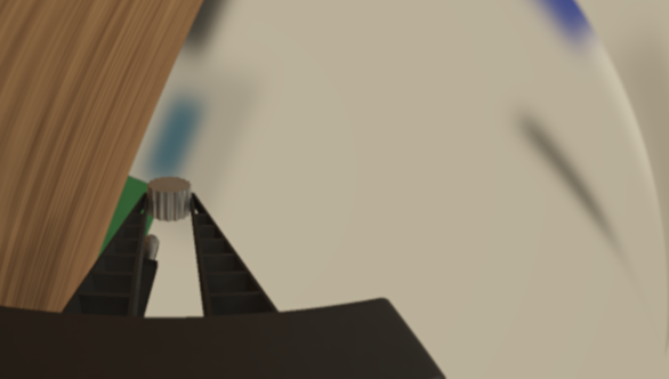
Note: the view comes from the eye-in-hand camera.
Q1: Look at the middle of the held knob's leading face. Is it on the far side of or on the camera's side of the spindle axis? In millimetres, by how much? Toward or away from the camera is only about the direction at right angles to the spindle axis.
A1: Far side, 8.7 mm
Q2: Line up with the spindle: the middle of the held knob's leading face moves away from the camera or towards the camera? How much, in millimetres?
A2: Towards, 8.7 mm
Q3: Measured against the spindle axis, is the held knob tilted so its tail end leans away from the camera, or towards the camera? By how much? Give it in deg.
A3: Towards, 1°
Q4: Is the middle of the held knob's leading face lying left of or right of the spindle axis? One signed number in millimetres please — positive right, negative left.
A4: +5.5
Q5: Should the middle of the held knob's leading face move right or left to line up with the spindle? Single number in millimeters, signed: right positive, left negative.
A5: -5.5
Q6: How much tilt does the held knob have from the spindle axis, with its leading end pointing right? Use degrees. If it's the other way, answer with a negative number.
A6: +14
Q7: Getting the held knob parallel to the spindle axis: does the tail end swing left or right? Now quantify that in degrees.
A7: Right, 14°
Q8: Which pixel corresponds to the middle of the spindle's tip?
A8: (152,236)
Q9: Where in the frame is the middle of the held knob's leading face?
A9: (169,211)
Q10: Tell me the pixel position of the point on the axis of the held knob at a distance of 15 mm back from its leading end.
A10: (169,186)
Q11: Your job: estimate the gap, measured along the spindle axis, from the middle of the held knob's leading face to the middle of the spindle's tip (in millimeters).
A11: 13.1 mm
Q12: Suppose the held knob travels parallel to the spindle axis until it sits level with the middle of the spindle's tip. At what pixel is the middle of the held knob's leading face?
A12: (163,231)
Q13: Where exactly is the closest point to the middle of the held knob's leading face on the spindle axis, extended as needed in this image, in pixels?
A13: (157,216)
